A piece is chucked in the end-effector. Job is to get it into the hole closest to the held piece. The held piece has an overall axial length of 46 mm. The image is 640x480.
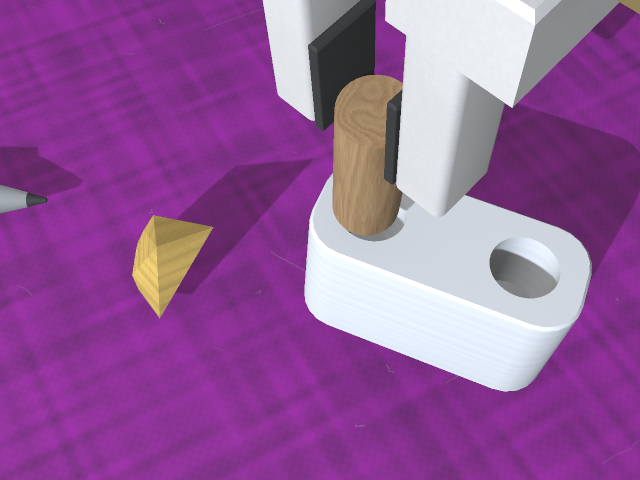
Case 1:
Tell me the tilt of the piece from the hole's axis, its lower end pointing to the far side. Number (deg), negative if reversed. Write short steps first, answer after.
If it were straight, the piece would be seen about 35° from end-on
It's seen about 24° from end-on
Its top leans 35 - 24 = 11° to the near side, so its lower end points to the far side
So: +11

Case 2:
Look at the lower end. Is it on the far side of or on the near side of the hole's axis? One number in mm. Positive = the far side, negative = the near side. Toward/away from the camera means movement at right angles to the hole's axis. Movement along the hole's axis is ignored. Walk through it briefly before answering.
Lower end at [365, 204], hole at [372, 212]
Gap along the axis ≈ 7.1 mm
Pushed straight in, it lands at [363, 220]
Its miss has a component of 9.4 px to the near side
Scale that way ≈ 3.21 px/mm
Offset = 9.4 / 3.21 = 2.9 mm
So: -2.9

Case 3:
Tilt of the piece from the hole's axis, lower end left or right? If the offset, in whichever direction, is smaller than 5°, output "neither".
neither

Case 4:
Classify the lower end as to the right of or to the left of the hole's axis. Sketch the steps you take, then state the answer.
Lower end at [365, 204], hole at [372, 212]
Gap along the axis ≈ 7.1 mm
Pushed straight in, it lands at [363, 220]
Its miss has a component of 7.8 px left
Scale that way ≈ 3.89 px/mm
Offset = 7.8 / 3.89 = 2.0 mm
So: Left
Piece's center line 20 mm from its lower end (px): [369, 168]
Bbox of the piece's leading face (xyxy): [332, 174, 399, 235]
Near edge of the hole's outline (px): [367, 240]
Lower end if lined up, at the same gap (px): [375, 196]
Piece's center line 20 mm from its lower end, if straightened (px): [374, 155]
